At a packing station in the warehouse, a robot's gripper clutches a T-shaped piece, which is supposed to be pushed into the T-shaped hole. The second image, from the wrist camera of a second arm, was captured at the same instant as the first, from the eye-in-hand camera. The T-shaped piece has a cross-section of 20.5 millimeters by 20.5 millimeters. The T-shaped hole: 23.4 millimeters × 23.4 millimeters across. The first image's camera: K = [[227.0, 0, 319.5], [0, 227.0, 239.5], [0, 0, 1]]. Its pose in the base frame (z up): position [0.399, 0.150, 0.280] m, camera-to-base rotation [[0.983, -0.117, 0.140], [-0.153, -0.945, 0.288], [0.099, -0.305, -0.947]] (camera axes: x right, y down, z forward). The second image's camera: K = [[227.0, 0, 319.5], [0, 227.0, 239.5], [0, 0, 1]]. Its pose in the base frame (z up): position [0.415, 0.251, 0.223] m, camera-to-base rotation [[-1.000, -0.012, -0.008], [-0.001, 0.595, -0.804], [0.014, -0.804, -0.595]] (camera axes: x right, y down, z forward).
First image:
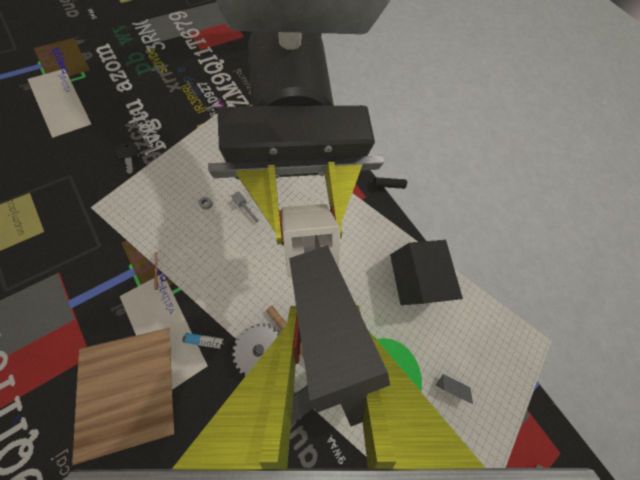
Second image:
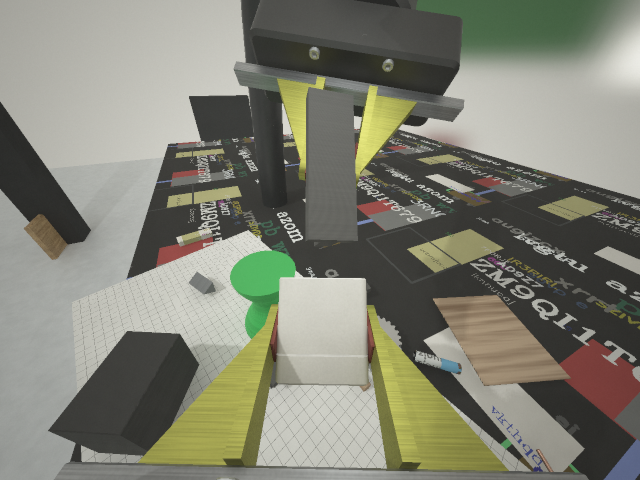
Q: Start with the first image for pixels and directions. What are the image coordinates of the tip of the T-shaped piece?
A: (313, 267)
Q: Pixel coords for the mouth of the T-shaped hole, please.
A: (312, 252)
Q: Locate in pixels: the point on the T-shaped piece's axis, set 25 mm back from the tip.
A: (323, 299)
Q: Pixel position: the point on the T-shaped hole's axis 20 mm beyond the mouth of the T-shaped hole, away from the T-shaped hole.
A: (318, 274)
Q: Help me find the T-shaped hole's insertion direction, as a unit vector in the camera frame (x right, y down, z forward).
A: [-0.18, -0.49, 0.85]
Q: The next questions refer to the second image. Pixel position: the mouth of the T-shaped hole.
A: (322, 278)
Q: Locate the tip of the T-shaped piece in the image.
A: (327, 243)
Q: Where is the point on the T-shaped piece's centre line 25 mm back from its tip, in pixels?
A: (326, 189)
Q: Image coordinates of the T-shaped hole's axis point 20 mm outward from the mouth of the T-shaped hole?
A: (323, 233)
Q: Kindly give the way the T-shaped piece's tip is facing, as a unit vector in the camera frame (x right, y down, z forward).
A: [0.01, 0.99, -0.15]
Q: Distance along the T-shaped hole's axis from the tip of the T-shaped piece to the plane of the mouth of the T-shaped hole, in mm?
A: 15.4 mm
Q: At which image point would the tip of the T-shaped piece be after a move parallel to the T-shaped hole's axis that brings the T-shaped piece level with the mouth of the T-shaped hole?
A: (326, 278)
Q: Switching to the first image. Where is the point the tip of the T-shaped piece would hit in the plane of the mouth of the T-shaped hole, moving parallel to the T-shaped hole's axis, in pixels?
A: (309, 251)
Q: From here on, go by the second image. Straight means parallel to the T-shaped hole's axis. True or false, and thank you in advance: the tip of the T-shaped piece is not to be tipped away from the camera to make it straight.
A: True
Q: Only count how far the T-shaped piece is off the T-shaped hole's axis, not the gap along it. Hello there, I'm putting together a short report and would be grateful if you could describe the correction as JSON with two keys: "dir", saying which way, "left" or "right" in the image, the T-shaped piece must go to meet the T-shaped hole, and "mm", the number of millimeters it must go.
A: {"dir": "left", "mm": 1.8}
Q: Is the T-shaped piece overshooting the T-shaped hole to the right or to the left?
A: right
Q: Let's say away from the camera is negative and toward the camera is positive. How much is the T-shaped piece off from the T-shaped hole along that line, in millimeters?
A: +1.1 mm
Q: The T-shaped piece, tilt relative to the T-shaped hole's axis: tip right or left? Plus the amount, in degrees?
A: Right, 1°
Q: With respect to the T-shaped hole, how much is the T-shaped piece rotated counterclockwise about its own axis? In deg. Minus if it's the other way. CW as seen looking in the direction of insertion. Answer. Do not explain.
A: 14
